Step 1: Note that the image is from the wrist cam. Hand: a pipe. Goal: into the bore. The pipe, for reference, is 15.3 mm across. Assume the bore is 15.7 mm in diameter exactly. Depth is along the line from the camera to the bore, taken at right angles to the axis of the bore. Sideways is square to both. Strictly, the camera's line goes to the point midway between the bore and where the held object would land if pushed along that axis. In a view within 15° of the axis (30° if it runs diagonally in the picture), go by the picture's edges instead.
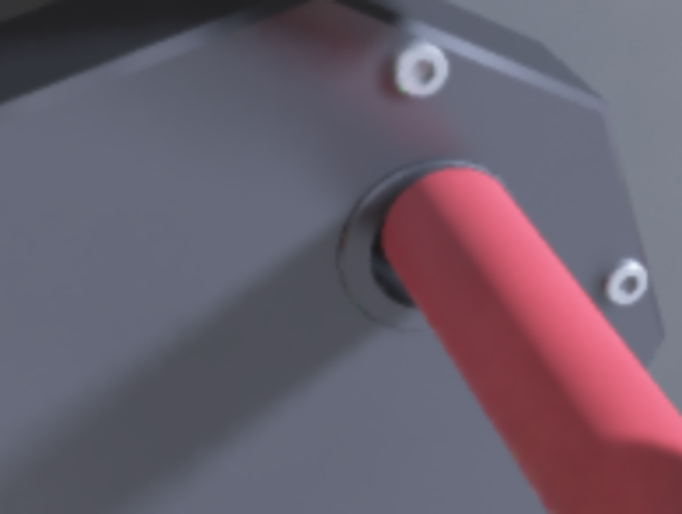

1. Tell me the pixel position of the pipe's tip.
(448, 228)
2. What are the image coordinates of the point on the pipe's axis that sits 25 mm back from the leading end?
(533, 349)
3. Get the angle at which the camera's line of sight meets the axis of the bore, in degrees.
35°
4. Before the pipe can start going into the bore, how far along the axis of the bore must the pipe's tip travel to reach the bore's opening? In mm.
2 mm
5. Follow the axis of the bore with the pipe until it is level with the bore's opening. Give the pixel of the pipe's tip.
(443, 222)
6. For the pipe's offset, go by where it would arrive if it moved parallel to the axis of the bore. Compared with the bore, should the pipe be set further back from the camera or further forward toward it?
Further back
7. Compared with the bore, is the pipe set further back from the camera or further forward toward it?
Further forward
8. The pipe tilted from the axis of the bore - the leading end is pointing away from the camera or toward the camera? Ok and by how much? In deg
Toward, 1°
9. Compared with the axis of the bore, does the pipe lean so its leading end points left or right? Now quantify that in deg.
Right, 2°
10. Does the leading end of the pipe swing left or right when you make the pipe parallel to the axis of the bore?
Left
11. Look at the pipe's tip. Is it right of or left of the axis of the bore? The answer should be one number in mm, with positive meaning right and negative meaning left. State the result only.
3
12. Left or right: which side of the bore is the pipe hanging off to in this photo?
right
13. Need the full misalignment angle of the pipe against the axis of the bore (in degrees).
3°
